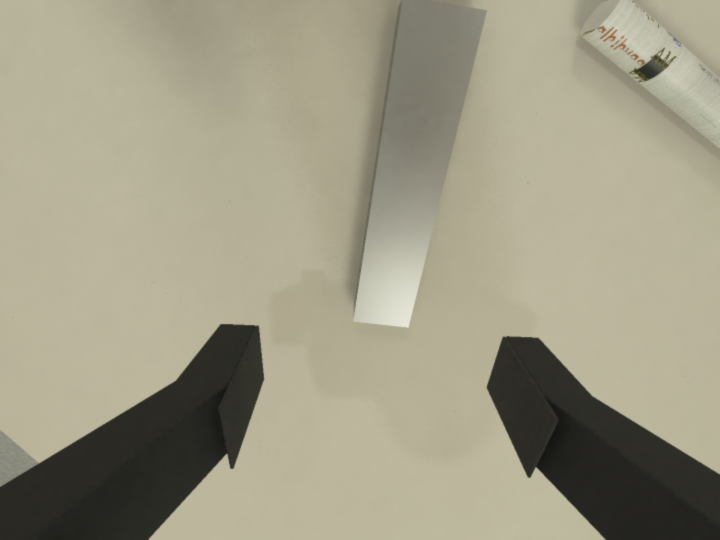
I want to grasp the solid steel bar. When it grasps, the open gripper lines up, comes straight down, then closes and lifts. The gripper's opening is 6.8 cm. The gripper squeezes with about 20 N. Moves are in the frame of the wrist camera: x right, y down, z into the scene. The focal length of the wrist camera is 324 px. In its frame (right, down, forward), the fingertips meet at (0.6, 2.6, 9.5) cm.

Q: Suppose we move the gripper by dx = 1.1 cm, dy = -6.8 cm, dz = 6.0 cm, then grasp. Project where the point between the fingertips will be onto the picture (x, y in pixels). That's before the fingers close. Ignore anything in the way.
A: (394, 181)

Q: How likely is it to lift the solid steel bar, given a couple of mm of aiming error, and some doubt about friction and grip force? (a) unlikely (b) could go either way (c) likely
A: c
